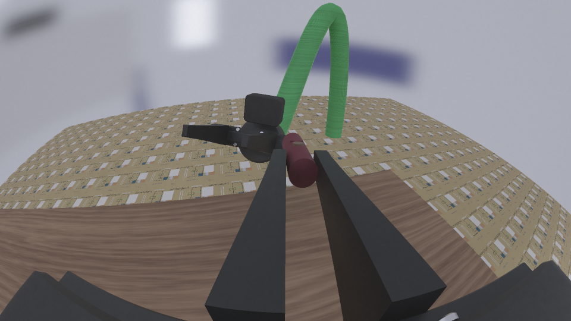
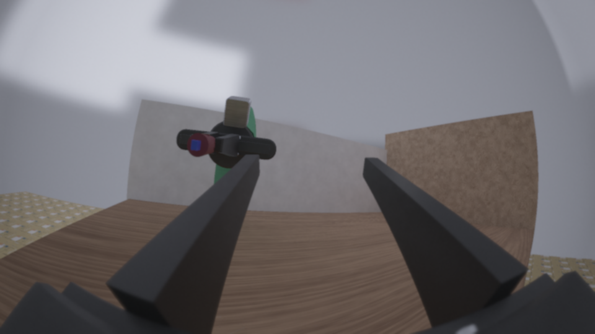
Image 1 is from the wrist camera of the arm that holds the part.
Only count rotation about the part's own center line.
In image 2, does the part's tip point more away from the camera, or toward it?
toward

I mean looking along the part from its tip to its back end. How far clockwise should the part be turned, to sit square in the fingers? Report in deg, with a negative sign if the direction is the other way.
+1

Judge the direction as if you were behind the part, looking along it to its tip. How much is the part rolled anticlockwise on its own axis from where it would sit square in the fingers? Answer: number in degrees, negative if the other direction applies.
-1
